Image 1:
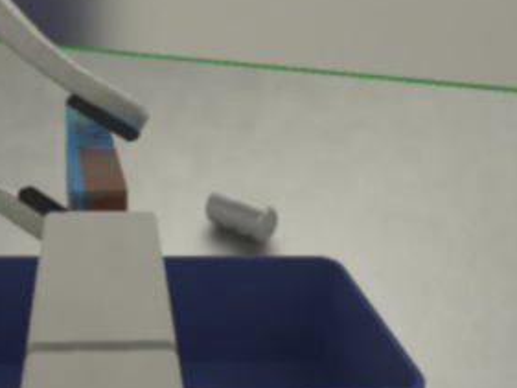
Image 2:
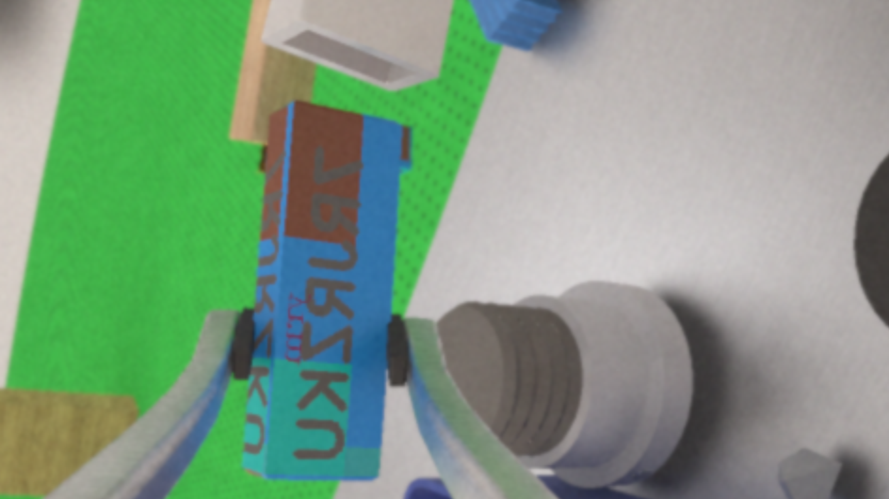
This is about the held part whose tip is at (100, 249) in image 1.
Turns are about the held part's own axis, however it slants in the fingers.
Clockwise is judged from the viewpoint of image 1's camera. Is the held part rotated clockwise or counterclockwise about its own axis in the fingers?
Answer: Counterclockwise

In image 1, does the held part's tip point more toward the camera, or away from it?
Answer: Toward

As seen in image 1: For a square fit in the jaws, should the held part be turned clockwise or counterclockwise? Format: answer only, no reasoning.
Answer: Clockwise

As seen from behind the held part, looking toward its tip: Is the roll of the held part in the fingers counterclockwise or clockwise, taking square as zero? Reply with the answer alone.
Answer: Clockwise
